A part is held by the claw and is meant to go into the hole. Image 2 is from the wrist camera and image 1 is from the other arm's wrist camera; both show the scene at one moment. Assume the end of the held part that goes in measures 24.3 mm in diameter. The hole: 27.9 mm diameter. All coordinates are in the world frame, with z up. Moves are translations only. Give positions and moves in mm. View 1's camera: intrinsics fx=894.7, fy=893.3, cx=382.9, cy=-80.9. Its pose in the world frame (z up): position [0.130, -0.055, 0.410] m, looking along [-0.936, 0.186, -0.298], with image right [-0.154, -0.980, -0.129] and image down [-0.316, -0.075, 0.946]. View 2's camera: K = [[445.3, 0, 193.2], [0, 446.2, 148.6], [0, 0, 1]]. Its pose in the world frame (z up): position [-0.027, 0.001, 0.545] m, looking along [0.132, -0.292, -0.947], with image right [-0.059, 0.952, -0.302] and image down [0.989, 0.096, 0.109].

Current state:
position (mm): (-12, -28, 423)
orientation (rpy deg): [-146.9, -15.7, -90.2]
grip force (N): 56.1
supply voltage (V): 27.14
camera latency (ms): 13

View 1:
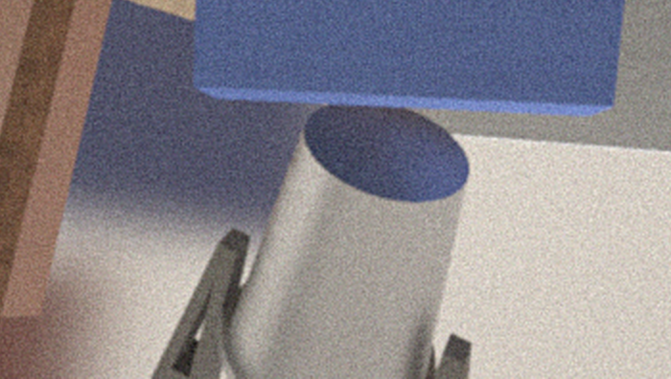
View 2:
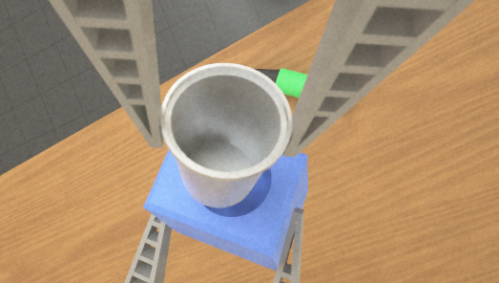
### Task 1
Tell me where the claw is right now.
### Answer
(-12, -28, 423)

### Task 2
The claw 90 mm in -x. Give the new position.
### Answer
(-102, -28, 423)

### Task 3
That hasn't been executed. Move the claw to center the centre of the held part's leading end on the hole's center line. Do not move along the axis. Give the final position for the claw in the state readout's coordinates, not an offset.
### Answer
(-14, -25, 422)
